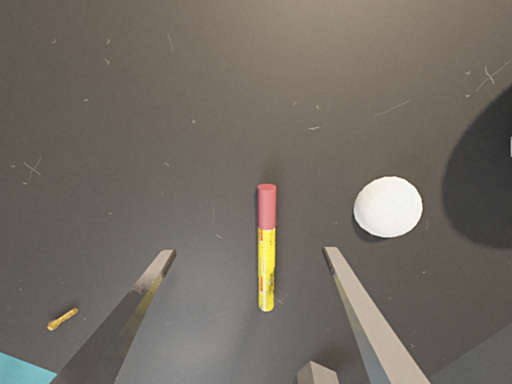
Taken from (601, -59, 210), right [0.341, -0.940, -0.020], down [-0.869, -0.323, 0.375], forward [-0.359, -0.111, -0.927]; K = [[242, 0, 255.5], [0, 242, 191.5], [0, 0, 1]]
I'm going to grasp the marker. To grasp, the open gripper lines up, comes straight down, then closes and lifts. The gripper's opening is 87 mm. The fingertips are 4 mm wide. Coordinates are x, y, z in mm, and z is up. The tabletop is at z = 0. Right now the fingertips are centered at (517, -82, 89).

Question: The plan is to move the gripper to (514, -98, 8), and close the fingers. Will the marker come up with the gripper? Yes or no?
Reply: Yes

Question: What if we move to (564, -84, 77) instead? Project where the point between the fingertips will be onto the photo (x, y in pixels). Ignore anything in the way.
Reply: (280, 174)

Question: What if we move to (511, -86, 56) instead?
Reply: (253, 231)

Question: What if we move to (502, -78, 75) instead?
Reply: (236, 253)

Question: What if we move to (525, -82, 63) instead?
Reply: (254, 219)

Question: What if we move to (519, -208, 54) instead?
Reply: (402, 269)

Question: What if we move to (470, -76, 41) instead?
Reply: (225, 257)

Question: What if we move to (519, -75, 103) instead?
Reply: (236, 258)
